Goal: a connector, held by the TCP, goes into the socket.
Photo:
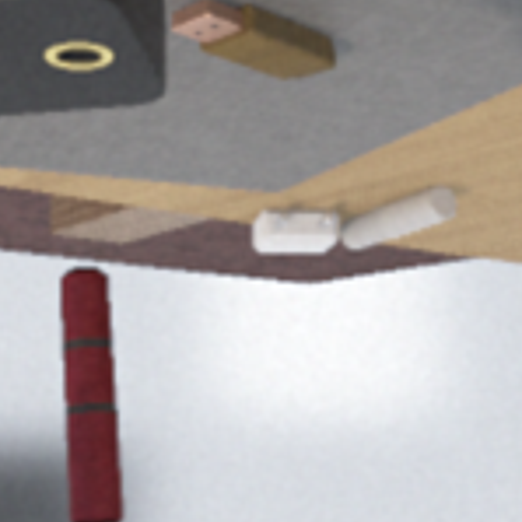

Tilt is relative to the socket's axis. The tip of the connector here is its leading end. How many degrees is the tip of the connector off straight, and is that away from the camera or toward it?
5°, away from the camera
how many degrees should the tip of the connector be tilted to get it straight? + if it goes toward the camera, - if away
+5°
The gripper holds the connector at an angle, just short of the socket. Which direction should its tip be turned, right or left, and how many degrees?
Right, 4 degrees
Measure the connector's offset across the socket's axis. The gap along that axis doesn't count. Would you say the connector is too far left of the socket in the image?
No
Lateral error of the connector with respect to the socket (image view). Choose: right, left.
Right
